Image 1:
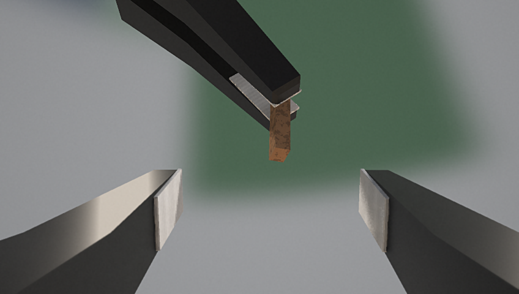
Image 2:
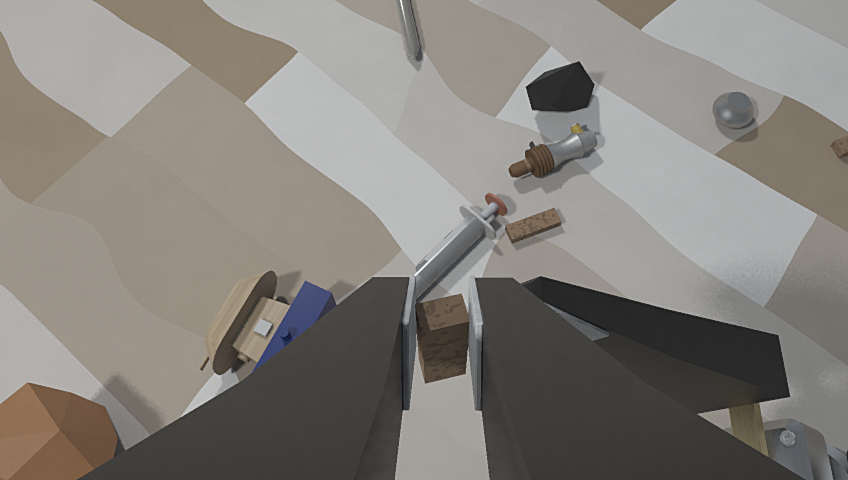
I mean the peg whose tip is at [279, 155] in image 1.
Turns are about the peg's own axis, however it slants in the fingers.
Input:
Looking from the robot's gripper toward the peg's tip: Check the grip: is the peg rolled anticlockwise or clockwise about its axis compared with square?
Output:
anticlockwise
